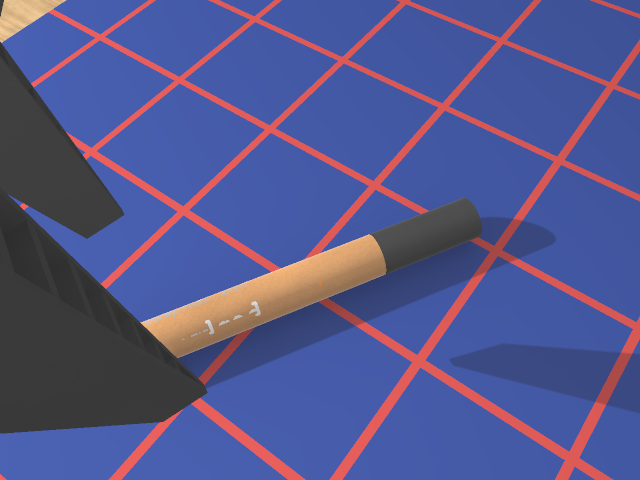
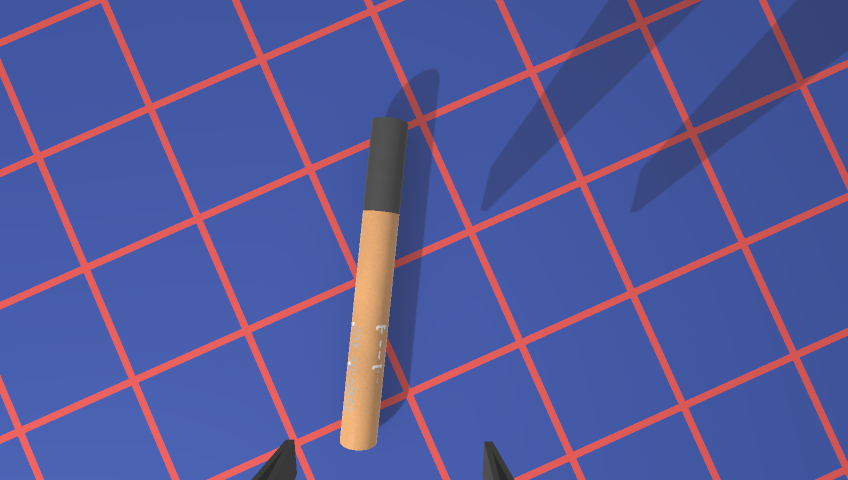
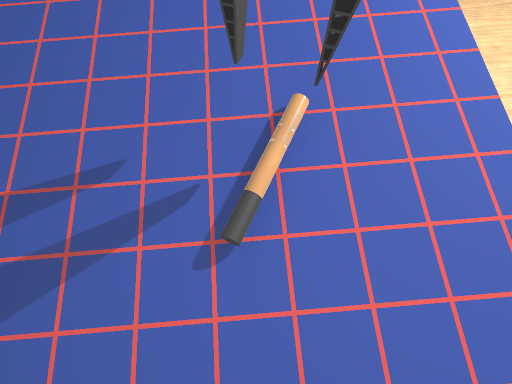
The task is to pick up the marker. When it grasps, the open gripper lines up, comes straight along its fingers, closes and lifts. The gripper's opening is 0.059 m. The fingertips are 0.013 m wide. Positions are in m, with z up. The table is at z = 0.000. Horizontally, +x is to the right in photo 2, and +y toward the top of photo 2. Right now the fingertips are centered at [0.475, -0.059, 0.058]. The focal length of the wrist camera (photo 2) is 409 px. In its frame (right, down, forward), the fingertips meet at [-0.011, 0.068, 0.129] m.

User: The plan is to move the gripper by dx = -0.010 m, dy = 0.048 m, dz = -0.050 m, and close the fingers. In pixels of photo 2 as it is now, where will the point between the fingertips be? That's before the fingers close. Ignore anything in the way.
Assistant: [375, 288]

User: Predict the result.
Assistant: It's held firmly, and lifts cleanly.
